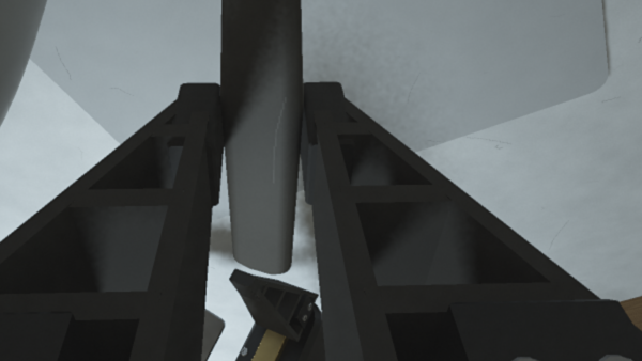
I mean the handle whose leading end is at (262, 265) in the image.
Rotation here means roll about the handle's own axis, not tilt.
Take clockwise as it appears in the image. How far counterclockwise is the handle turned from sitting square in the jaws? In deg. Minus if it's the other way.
-18

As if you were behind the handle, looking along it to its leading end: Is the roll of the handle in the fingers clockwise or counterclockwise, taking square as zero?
clockwise
